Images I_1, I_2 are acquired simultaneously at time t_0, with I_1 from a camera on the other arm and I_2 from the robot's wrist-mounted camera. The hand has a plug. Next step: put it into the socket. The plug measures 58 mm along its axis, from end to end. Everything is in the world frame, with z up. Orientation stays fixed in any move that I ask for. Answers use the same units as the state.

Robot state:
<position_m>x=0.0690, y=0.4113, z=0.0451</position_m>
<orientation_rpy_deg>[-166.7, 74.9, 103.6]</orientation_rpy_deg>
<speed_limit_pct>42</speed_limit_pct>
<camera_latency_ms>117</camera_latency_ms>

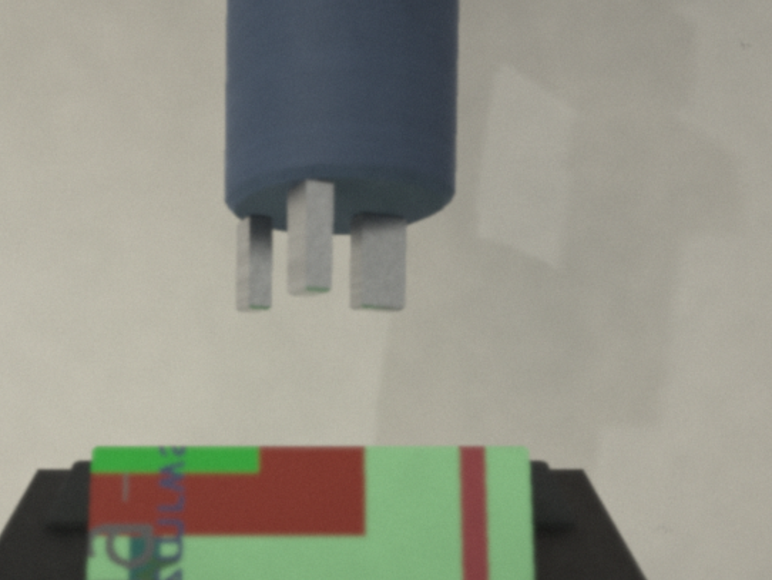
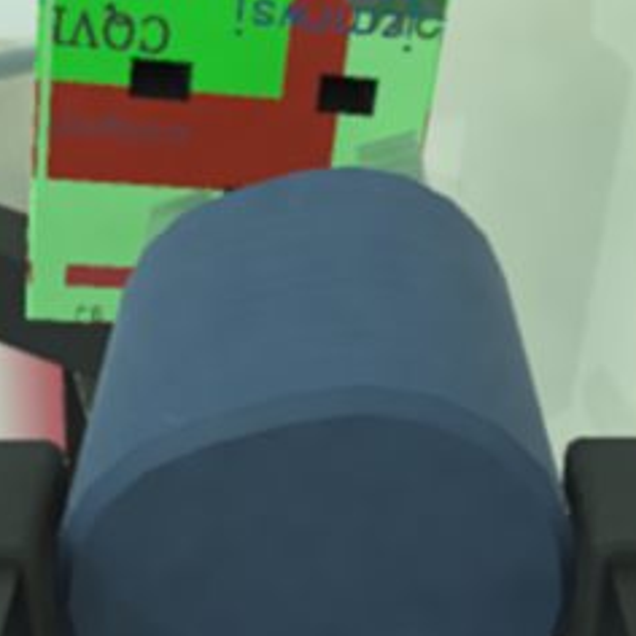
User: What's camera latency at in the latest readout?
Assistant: 117 ms
